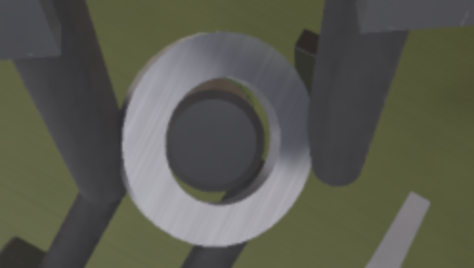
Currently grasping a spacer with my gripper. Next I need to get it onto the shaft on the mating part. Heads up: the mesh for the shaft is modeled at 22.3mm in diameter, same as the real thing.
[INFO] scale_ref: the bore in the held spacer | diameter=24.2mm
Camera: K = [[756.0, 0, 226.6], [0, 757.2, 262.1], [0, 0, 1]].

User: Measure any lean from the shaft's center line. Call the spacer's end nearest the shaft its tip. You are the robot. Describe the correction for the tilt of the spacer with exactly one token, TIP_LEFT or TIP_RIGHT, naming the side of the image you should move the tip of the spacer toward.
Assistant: TIP_RIGHT
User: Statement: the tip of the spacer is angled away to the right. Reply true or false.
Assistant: false
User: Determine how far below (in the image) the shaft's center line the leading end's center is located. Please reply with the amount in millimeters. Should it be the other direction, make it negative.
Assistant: -2
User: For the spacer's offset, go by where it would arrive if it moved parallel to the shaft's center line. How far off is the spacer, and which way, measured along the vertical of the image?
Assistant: 2 mm toward the top
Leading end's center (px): (215, 140)
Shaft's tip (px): (213, 143)
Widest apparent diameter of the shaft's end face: 86 px
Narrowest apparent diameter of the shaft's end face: 85 px
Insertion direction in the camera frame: [-0.02, -0.28, 0.96]
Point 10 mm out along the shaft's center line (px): (214, 149)
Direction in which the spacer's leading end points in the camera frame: [-0.43, -0.24, 0.87]
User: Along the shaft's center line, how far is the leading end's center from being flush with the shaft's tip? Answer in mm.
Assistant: Can't tell exactly from nearly end-on: roughly 11 to 28 mm. A side view would help.
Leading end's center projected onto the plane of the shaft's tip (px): (215, 131)
